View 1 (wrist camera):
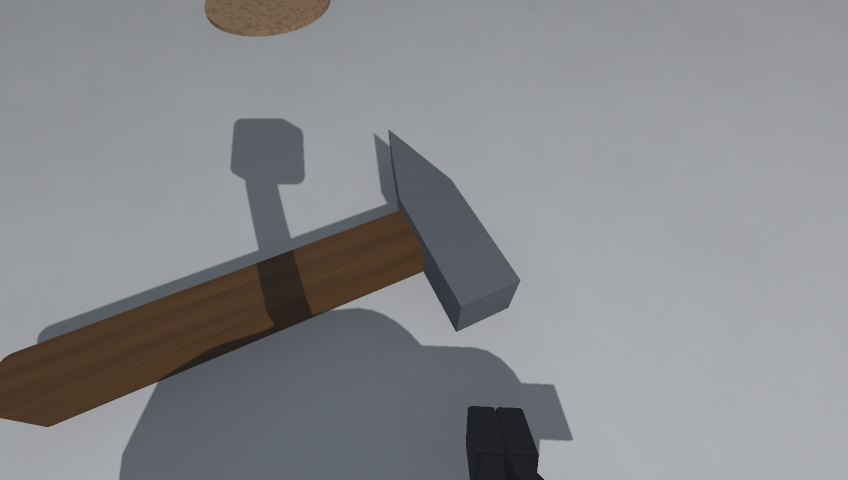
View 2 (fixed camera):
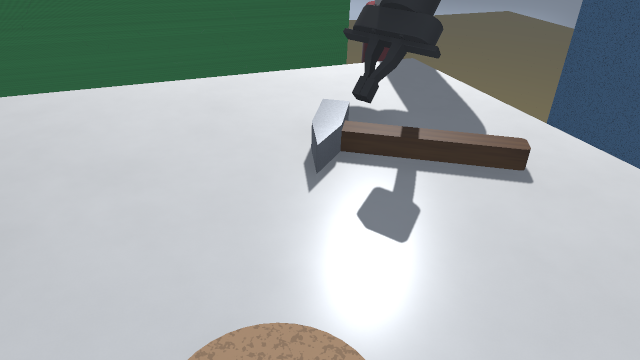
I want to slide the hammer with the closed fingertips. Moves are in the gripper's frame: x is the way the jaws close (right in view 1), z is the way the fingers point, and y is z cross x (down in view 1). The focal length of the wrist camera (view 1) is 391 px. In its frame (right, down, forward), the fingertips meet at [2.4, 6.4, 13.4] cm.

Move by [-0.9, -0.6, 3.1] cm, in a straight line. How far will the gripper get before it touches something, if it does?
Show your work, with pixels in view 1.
Path of the gripper's tip: [493, 426] to [461, 364]
Height above the table: 1.6 cm to -0.2 cm
After 2.0 cm, a finger hits the table at [467, 402].
Answer: About 2.0 cm
